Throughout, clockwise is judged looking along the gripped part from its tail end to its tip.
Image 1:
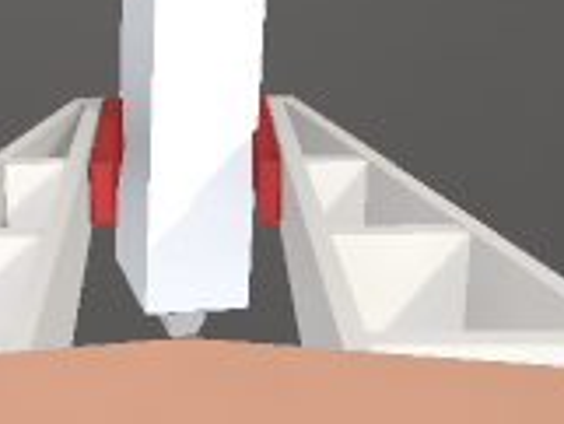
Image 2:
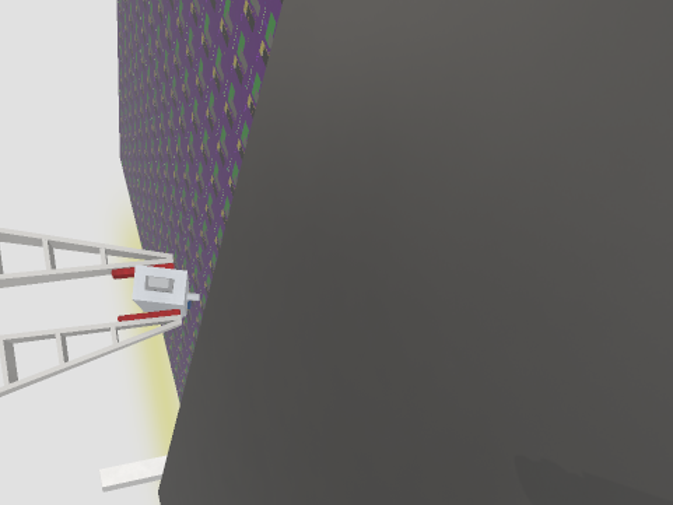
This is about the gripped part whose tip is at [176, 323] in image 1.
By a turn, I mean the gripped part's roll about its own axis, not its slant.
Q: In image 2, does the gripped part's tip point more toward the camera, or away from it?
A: Toward

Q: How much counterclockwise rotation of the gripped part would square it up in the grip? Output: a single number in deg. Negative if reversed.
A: -14.0

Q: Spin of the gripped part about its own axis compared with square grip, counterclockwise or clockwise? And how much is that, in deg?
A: Counterclockwise, 14.0 deg
